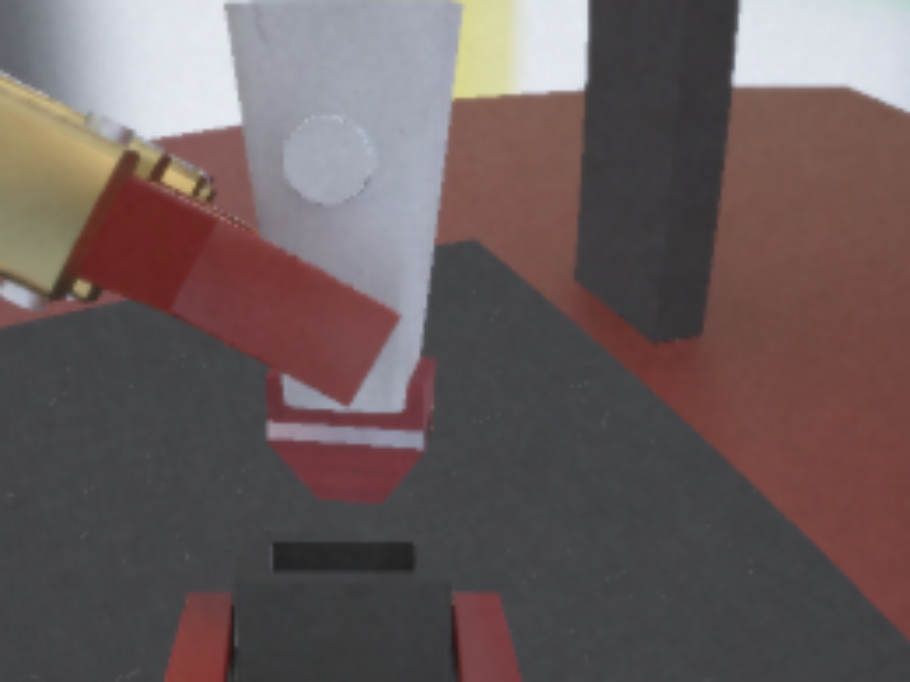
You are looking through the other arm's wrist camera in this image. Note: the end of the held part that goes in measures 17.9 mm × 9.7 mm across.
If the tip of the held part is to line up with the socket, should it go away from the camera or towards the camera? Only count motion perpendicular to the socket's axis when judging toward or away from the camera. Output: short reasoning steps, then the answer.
Tip at (353, 494), socket at (342, 556)
Gap along the axis ≈ 11.7 mm
Pushed straight in, it lands at (352, 583)
Its miss has a component of 27.6 px towards the camera
Scale that way ≈ 2.73 px/mm
Offset = 27.6 / 2.73 = 10.1 mm
Answer: Away

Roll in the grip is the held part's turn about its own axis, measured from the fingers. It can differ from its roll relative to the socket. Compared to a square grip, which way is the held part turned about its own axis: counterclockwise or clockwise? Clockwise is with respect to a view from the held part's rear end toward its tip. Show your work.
Across its tip, its midline runs from (321, 491) to (384, 496)
Square in the fingers, that would run from (321, 494) to (385, 493)
So it's rolled about 12° clockwise
Answer: Clockwise

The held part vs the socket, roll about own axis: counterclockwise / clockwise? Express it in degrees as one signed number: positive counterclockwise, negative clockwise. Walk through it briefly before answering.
Across its tip, its midline runs from (321, 491) to (384, 496)
Matched to the socket, that would run from (321, 494) to (385, 493)
So it's rolled about 12° clockwise
Answer: -12

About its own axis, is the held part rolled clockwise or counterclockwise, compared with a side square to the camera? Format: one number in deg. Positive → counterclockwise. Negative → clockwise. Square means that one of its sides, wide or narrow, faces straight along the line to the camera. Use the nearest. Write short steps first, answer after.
Across its tip, its midline runs from (321, 491) to (384, 496)
Square to the camera, that would run from (321, 494) to (385, 493)
So it's rolled about 11° clockwise
Answer: -11

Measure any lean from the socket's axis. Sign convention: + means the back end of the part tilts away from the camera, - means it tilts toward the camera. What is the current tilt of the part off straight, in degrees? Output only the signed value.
-8

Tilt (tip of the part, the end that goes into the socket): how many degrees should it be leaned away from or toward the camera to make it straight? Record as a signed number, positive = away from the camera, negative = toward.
-8°

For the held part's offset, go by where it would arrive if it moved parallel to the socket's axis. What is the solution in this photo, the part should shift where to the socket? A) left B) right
A
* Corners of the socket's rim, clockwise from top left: (272, 542), (413, 542), (418, 571), (267, 571)
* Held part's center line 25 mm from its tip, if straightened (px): (353, 287)
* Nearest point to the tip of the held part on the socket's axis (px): (342, 471)
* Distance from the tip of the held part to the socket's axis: 10.2 mm
